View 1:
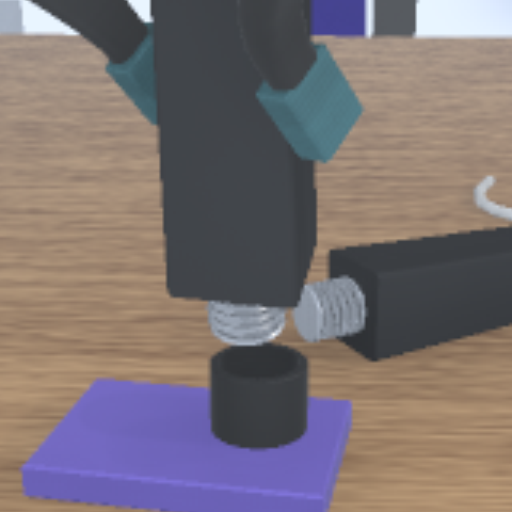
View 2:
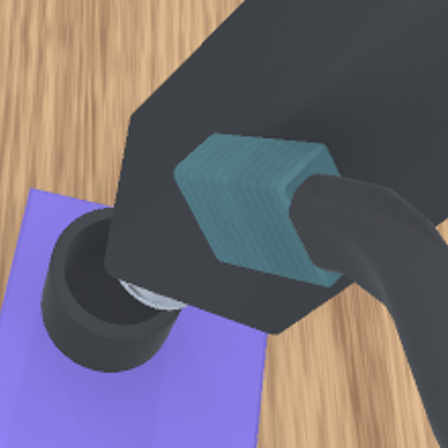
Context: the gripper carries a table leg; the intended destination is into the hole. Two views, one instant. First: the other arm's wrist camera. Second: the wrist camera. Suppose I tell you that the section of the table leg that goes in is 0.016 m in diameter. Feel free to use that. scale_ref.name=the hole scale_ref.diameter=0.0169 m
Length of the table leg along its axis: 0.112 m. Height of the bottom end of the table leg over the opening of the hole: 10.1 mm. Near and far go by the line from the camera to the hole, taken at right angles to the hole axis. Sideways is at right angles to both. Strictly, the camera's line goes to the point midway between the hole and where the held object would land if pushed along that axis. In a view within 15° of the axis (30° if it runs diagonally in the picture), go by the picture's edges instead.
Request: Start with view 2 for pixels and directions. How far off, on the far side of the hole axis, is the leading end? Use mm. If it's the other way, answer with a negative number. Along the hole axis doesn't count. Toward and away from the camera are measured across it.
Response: -1
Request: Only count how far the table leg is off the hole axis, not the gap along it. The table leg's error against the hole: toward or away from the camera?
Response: Toward
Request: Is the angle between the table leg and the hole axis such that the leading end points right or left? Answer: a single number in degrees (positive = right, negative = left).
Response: -14
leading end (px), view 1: [247, 323]
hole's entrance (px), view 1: [258, 361]
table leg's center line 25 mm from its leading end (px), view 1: [242, 218]
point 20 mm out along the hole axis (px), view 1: [258, 271]
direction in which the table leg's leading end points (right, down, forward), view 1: [0.01, 0.79, 0.61]
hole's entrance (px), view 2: [120, 270]
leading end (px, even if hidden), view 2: [158, 258]
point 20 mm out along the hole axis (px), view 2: [142, 211]
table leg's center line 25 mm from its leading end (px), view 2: [245, 184]
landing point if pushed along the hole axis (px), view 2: [146, 285]
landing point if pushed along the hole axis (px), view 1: [247, 368]
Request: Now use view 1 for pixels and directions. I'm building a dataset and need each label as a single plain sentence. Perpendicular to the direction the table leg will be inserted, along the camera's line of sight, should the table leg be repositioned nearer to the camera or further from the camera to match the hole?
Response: It should be repositioned further from the camera.
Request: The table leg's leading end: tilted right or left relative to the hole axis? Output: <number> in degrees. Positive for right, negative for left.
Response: 1
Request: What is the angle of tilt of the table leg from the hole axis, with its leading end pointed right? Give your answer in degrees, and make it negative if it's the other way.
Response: 1
